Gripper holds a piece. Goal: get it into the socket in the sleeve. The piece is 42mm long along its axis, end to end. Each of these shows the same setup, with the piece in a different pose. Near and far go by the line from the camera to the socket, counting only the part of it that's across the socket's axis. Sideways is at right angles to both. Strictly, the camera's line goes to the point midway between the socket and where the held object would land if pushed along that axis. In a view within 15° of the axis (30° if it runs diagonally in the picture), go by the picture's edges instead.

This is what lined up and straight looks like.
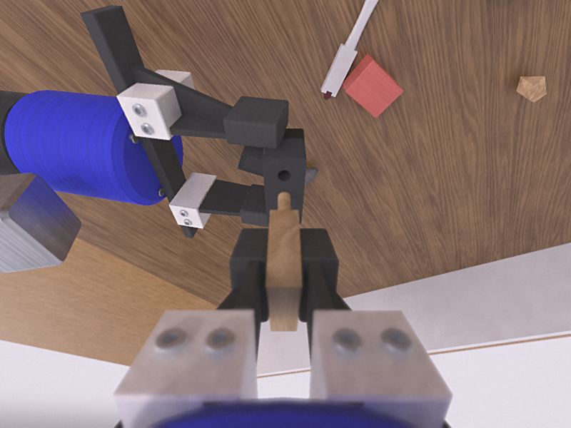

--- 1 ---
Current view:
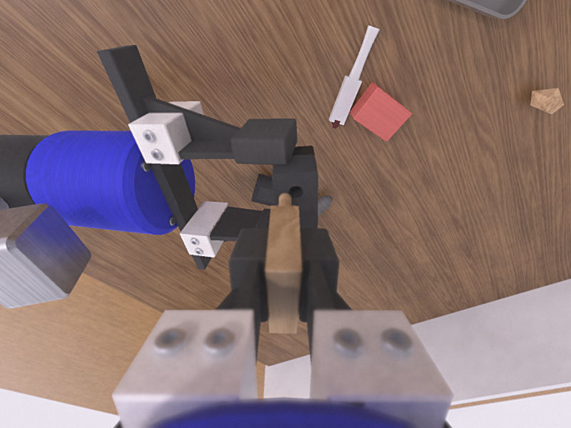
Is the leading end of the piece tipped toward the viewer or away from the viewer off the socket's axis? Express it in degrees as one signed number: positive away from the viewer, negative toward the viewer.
0
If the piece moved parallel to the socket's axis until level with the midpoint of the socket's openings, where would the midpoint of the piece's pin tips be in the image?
x=285, y=217
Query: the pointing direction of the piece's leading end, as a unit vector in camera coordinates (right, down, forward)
[0.01, -0.64, 0.77]

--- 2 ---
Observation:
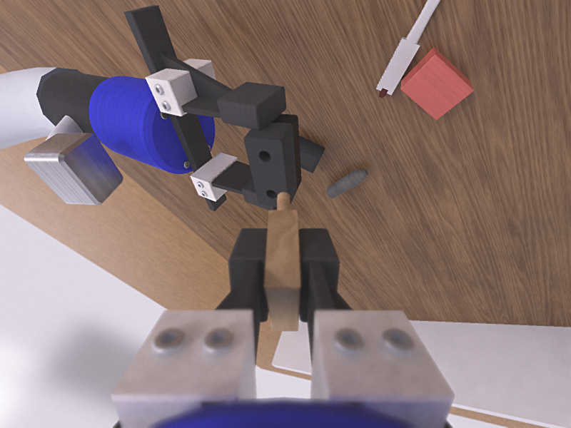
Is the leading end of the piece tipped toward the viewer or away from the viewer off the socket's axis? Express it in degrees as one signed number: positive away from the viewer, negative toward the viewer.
8
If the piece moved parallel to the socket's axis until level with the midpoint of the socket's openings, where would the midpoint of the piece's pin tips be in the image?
x=297, y=186
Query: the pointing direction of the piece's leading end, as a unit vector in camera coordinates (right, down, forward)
[0.00, -0.74, 0.67]

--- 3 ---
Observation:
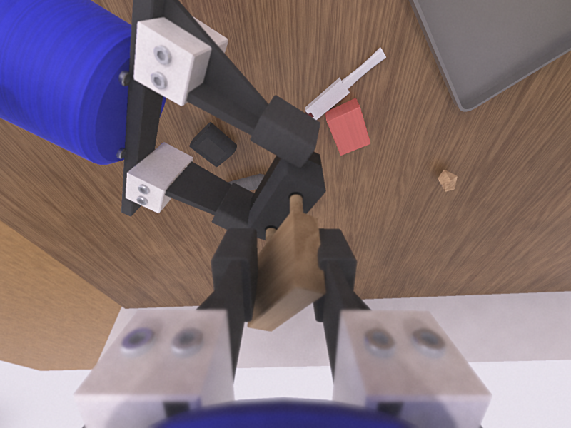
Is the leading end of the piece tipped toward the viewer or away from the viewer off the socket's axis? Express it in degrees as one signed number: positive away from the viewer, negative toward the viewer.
1
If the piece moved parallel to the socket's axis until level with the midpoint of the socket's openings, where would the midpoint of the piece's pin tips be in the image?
x=282, y=214
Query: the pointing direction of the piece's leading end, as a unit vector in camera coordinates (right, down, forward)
[0.00, -0.73, 0.68]
